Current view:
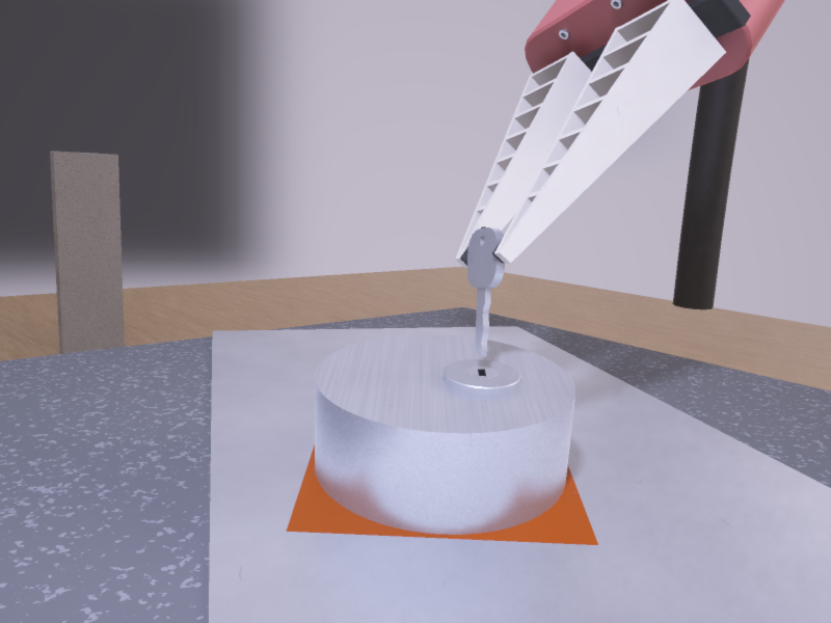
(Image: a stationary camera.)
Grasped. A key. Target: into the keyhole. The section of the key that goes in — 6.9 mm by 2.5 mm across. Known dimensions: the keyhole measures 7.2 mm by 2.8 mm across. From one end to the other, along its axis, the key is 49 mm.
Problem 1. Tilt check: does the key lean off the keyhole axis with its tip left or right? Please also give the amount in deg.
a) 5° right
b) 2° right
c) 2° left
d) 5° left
b

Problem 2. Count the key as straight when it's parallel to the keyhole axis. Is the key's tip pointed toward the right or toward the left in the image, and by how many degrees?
Toward the right, 2°

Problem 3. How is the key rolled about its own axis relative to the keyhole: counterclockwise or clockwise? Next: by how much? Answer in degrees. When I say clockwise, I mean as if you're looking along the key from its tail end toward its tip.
counterclockwise, 24°

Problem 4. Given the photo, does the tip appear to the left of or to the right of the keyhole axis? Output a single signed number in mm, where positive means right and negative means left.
-0.4

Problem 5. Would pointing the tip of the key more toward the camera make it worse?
Yes

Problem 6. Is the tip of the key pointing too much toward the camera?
Yes

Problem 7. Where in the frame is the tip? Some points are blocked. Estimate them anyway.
[482, 356]

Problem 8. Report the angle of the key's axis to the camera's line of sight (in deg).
87°

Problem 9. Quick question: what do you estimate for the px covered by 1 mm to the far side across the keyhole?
1.0

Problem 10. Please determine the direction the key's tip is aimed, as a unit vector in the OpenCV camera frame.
[-0.04, 1.00, -0.02]

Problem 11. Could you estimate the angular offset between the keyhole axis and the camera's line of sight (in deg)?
69°

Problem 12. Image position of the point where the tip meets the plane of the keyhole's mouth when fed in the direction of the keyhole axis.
[480, 372]

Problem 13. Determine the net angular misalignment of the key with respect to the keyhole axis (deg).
17°
